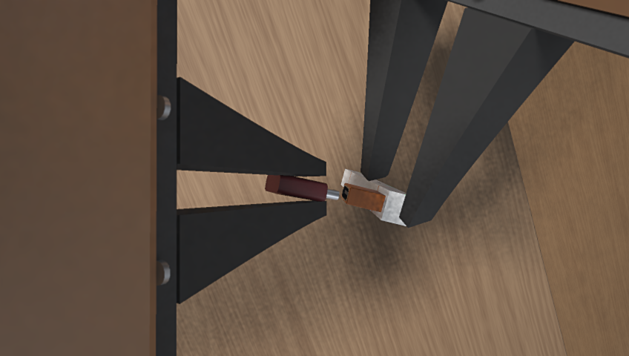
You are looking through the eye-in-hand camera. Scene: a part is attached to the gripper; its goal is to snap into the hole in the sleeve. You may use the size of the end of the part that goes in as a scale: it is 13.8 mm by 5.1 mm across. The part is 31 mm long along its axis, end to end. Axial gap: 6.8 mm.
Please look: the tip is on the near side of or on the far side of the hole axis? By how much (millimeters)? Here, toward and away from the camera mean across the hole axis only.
Hard to tell from this view: probably between 7 mm to the near side and 4 mm to the far side. I'd look again from closer, or from another side.
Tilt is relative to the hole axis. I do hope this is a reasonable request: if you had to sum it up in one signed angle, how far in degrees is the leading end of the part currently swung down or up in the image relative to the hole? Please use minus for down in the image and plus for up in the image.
+2°
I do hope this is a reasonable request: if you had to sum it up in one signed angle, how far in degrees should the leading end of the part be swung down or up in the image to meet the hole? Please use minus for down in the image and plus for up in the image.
-2°
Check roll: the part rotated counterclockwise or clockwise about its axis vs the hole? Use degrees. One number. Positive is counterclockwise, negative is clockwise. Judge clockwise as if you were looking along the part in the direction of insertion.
11
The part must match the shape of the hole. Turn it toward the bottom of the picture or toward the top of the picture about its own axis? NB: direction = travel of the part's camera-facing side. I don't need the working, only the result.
Down
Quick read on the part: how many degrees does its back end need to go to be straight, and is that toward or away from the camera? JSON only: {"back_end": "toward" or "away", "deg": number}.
{"back_end": "away", "deg": 25}
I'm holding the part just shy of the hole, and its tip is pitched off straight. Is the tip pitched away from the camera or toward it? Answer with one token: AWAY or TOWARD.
AWAY
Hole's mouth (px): (345, 192)
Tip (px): (331, 194)
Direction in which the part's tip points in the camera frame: [0.85, 0.18, 0.50]
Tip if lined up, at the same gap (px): (331, 189)
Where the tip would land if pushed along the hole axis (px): (344, 197)
